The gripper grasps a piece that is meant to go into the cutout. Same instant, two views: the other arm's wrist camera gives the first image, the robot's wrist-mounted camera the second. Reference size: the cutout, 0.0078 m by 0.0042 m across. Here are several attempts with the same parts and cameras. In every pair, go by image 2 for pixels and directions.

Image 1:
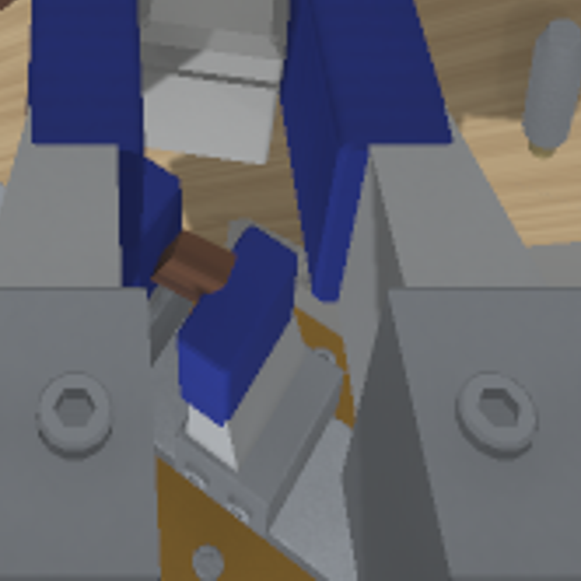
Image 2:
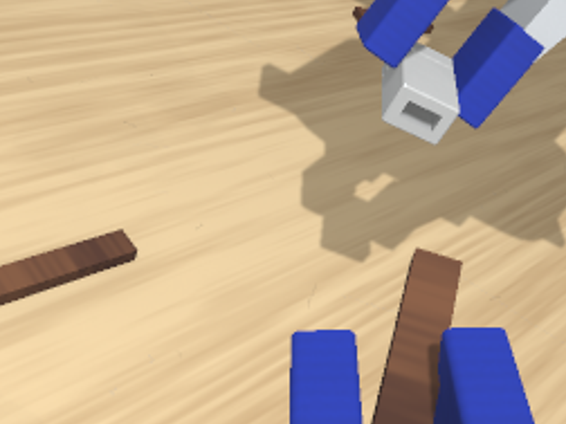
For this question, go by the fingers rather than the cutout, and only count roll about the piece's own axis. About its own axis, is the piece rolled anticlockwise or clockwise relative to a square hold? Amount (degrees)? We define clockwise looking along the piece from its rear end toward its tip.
9 degrees clockwise
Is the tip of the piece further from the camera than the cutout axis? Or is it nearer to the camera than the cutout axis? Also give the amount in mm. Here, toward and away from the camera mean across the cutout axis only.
0.8 mm further
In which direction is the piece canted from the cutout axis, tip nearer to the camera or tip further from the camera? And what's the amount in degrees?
7 degrees nearer
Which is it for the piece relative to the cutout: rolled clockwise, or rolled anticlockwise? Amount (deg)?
16 degrees anticlockwise
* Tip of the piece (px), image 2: (436, 261)

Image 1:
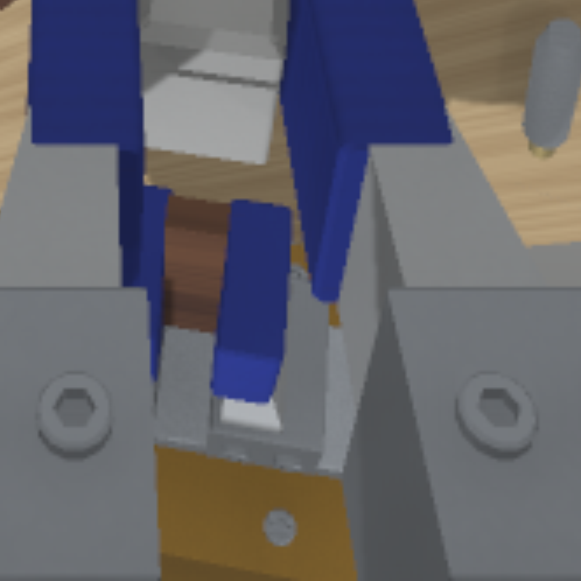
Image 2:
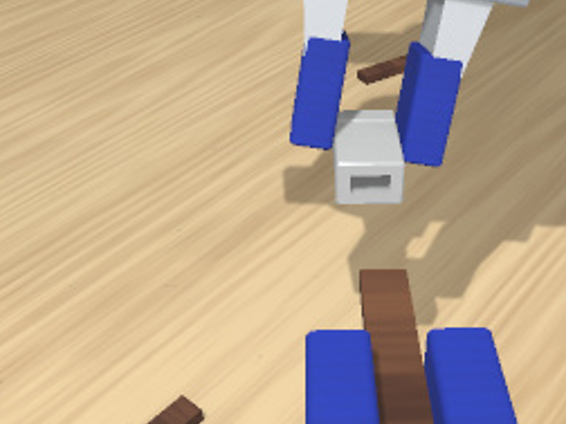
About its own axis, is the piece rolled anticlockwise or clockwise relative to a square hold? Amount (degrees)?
0 degrees
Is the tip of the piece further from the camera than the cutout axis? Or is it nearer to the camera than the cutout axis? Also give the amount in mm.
0.0 mm
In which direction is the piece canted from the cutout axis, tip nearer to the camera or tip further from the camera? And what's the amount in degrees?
0 degrees
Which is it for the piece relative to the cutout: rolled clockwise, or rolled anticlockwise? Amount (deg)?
0 degrees
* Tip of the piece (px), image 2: (382, 278)

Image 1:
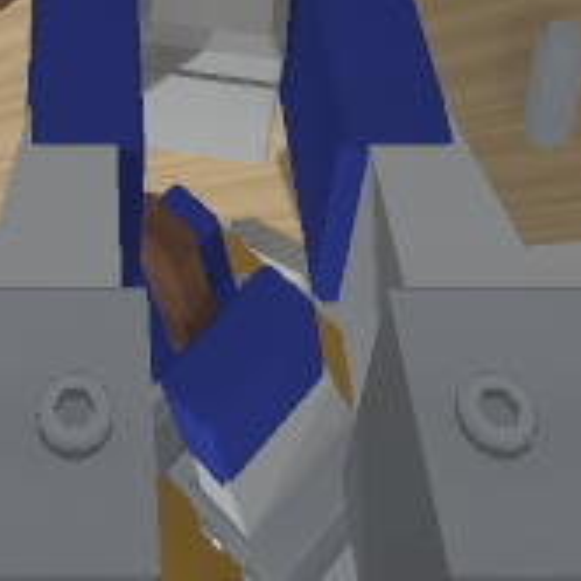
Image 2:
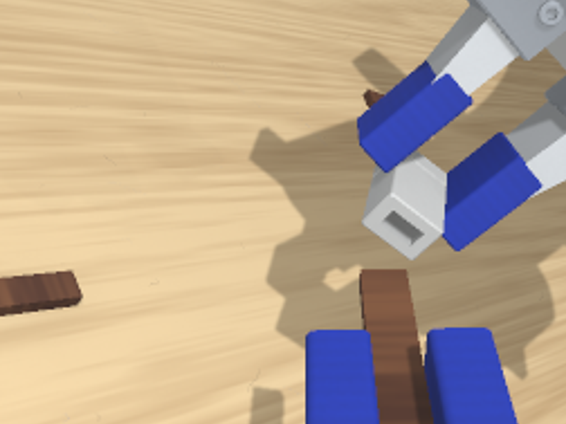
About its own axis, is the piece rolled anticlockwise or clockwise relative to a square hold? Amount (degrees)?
1 degree clockwise
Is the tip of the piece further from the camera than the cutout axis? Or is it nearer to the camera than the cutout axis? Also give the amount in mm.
5.3 mm nearer
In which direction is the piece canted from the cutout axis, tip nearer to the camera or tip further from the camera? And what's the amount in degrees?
1 degree nearer
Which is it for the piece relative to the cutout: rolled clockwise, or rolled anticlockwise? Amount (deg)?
37 degrees anticlockwise
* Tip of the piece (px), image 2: (382, 278)

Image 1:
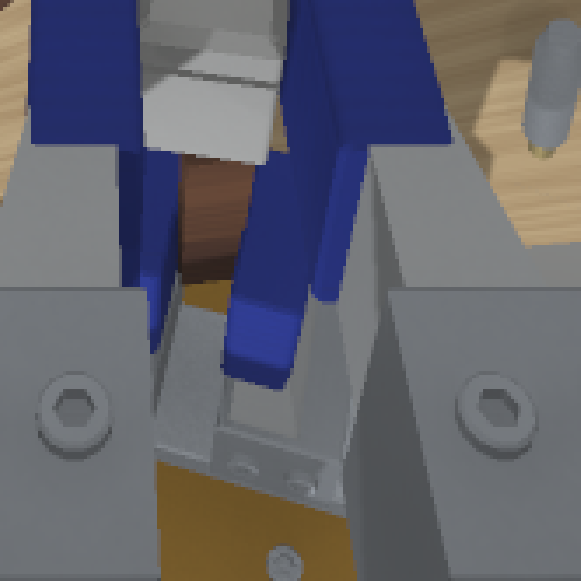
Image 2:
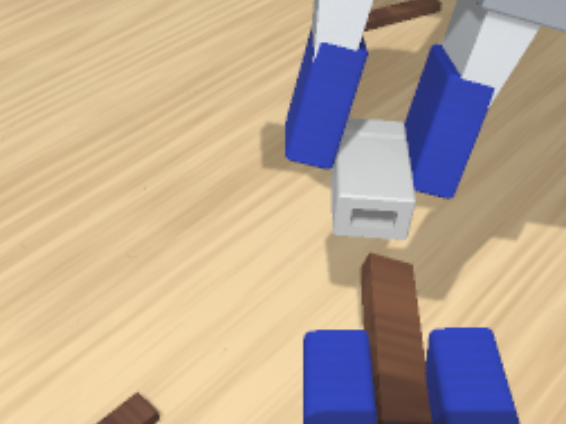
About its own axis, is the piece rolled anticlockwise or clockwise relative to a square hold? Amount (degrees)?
22 degrees clockwise
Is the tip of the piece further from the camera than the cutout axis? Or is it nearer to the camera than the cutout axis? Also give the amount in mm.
1.4 mm further
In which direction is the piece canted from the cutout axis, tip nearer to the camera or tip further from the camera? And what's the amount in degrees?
0 degrees
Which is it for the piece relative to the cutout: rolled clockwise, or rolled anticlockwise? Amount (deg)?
16 degrees clockwise
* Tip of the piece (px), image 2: (386, 266)
